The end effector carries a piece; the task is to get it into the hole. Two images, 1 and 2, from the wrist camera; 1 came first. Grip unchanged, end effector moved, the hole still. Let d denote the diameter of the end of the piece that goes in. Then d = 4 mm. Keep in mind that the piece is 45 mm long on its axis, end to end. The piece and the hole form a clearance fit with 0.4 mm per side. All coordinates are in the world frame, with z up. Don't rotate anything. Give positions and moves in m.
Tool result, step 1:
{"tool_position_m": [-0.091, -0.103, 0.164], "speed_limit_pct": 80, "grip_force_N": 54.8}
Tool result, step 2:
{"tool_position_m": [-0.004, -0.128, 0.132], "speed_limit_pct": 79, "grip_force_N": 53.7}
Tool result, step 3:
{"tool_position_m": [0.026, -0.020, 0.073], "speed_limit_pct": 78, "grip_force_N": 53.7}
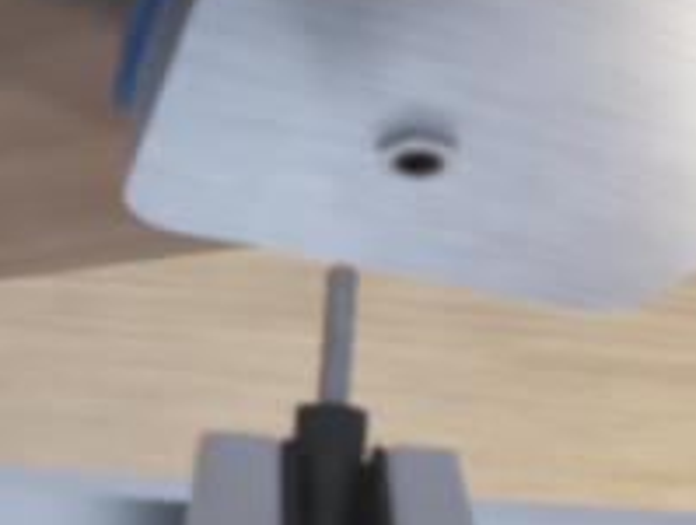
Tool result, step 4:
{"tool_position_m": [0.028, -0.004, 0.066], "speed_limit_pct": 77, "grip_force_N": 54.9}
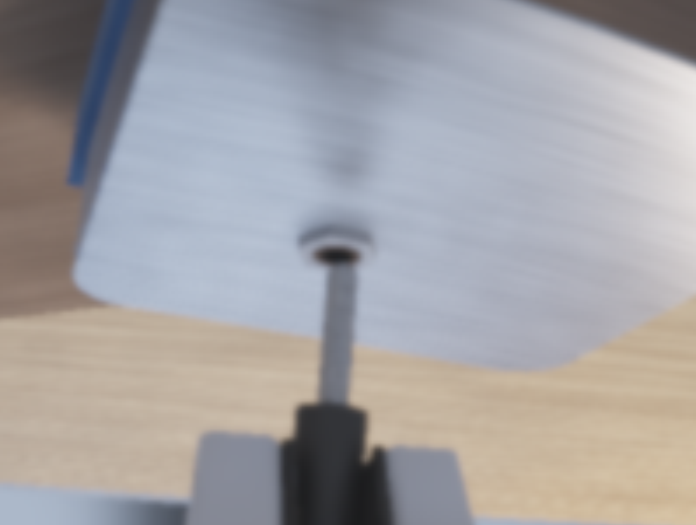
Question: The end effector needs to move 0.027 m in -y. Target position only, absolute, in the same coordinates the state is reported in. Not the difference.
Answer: [0.028, -0.031, 0.066]
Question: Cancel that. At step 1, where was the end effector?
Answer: [-0.091, -0.103, 0.164]
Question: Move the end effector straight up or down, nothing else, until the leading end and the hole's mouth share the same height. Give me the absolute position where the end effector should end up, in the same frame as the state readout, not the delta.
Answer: [0.028, -0.004, 0.062]
